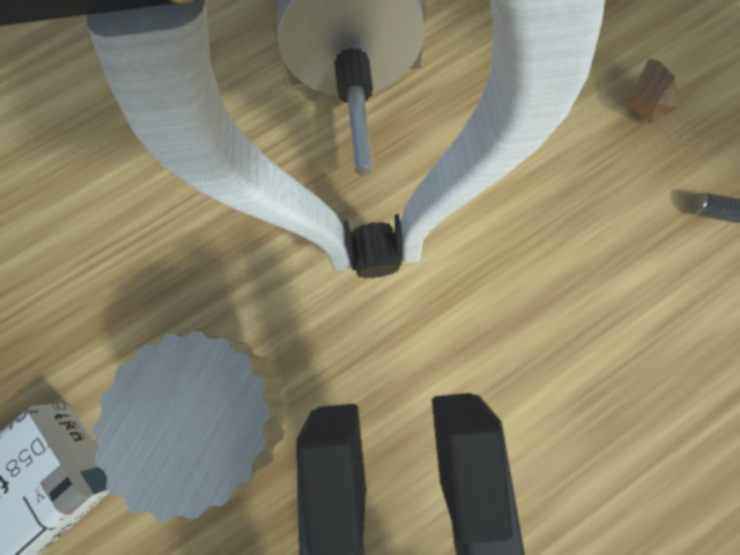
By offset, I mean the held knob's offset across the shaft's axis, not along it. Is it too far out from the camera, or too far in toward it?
Too far in toward the camera, 8.2 mm.
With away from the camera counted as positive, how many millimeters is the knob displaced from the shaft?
-8.2 mm
